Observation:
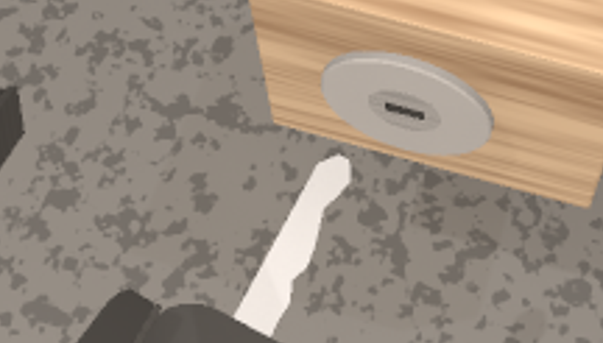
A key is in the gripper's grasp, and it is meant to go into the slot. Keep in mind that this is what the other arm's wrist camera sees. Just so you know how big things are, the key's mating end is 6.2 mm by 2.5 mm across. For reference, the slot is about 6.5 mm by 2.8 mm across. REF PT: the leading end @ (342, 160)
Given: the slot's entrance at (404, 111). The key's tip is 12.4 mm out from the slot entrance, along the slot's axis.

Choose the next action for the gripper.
Tilt the key's rear end 8 deg right, pivoting on its leading end. Turn it 16 deg counterclockwise, as seen from its rear end. Shift the key 6.6 mm right and 1.7 mm farther from the camera. Then slide it straight in.
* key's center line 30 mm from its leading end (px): (251, 328)
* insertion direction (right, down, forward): [0.28, -0.86, 0.43]
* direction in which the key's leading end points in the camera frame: [0.40, -0.80, 0.45]
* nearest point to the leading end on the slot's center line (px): (381, 178)
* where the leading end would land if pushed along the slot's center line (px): (366, 92)
